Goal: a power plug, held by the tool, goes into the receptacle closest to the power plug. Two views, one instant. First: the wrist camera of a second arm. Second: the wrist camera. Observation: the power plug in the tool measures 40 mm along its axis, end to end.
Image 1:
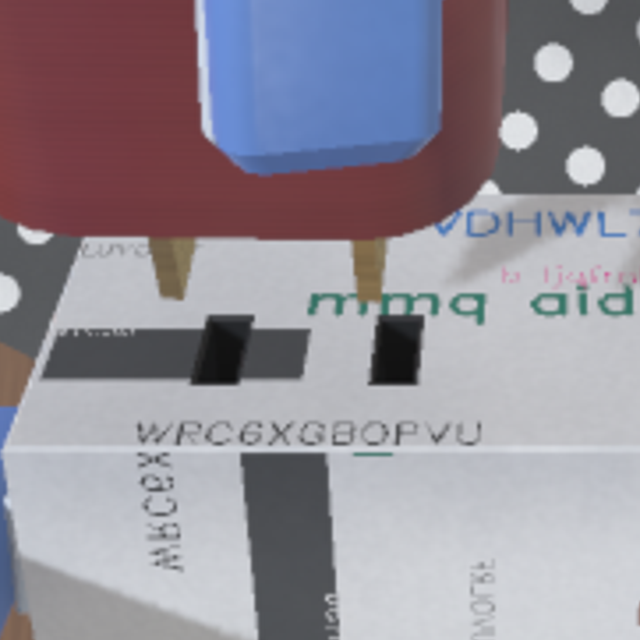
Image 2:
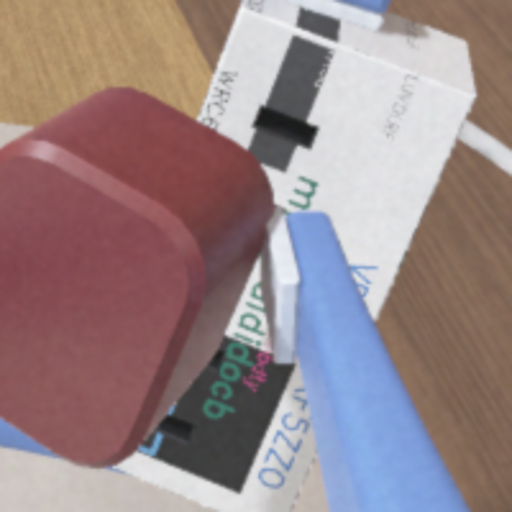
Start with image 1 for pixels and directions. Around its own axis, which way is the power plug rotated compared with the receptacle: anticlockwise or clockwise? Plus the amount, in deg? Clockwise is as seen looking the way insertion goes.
1° clockwise
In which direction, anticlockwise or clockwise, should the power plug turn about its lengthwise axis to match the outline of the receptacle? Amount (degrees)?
1° anticlockwise
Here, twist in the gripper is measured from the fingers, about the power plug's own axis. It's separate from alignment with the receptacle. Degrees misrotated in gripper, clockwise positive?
+21°
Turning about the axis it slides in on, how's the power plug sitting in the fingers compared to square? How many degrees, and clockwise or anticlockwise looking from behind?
21 degrees clockwise
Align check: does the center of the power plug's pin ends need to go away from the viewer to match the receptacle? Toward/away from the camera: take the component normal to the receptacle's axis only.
yes
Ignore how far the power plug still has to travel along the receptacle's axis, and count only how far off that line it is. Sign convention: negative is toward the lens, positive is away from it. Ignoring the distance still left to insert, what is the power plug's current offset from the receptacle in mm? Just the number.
-8.0
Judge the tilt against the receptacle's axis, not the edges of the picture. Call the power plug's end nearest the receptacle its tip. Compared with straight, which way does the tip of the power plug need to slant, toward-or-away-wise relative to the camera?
Toward the camera
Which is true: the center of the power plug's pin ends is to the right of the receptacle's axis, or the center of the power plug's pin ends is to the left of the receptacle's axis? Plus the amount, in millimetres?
1.8 mm left
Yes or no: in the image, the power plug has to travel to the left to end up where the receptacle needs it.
No
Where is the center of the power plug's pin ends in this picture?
[277, 267]
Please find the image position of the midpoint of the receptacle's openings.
[310, 348]
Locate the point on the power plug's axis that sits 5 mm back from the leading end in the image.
[269, 216]
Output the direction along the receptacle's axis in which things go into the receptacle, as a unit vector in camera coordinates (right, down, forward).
[0.00, 0.88, 0.47]
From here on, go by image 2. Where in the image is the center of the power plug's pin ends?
[200, 183]
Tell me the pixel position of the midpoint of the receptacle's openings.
[269, 168]
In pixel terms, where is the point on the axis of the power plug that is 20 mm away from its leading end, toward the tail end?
[135, 239]
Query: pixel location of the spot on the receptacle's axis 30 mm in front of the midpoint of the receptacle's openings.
[247, 278]
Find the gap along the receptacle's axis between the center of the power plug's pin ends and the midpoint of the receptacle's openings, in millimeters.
12.9
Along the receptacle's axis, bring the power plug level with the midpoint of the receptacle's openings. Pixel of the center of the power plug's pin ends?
[212, 142]
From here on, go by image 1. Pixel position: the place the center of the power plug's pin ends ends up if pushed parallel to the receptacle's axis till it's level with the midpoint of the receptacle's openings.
[289, 421]
